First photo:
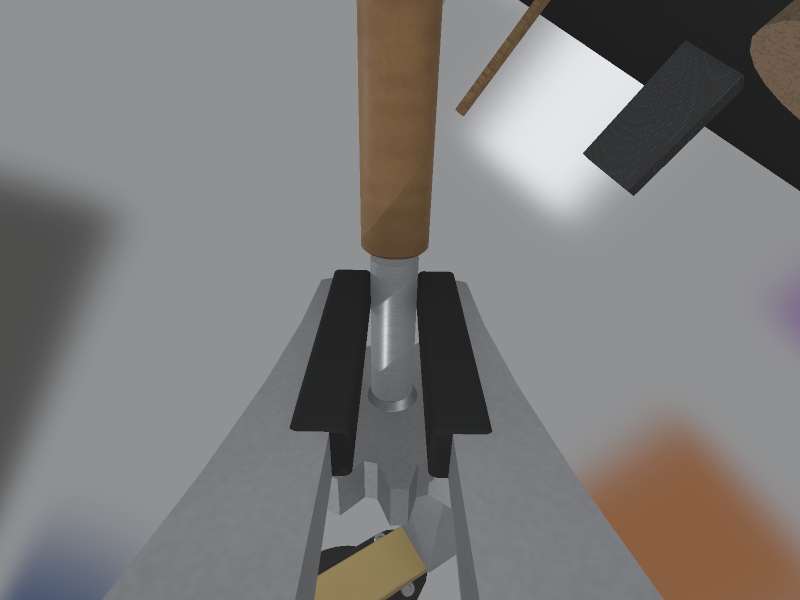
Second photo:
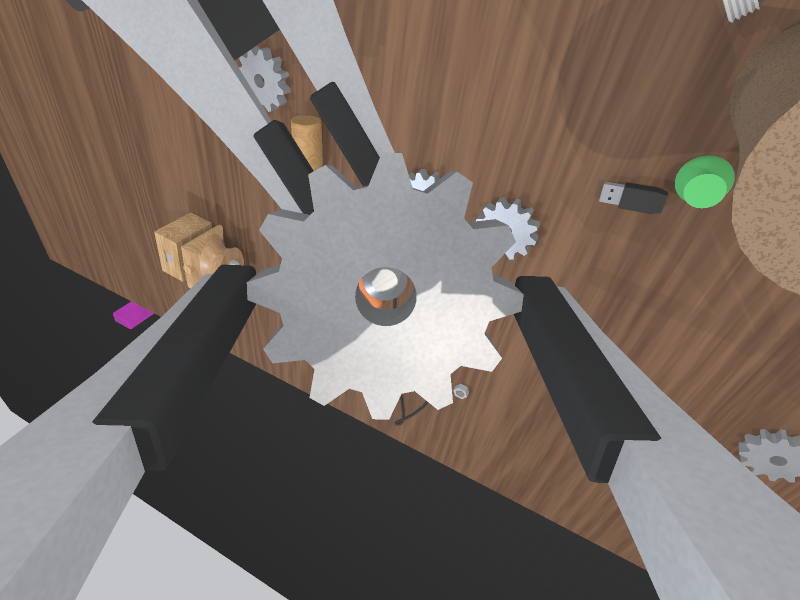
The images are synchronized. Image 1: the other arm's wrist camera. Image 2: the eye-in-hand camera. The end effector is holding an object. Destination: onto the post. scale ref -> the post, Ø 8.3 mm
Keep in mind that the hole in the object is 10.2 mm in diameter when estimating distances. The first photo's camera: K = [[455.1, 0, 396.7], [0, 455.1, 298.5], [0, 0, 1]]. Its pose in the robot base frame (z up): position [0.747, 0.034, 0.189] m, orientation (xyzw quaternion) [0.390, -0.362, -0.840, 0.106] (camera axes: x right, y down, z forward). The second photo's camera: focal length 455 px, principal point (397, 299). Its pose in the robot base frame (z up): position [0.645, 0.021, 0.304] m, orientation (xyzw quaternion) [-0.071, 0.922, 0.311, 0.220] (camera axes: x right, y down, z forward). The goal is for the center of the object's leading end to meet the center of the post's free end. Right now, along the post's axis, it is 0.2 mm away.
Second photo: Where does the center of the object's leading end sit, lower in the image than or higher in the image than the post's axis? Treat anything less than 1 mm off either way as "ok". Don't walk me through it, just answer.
ok

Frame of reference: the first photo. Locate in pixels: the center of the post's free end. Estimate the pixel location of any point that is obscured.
(391, 394)

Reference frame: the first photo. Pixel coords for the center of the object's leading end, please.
(392, 394)

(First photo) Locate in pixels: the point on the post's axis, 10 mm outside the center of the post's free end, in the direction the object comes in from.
(391, 430)

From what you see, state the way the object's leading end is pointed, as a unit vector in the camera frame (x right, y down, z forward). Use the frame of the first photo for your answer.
[0.02, -0.87, -0.49]

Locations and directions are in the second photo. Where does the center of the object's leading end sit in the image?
(386, 283)

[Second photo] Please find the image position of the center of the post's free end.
(384, 281)

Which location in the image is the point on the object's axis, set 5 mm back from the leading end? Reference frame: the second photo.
(386, 290)

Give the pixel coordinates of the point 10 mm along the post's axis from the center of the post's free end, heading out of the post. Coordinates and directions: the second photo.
(383, 296)

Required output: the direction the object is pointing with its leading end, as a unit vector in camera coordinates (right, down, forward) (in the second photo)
[-0.01, -0.28, 0.96]

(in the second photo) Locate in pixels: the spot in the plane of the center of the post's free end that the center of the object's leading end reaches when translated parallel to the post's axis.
(386, 283)

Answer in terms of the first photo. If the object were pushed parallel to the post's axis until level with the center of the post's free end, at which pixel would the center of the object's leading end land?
(392, 393)

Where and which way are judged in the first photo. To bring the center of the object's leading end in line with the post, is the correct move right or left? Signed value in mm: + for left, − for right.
+0.1
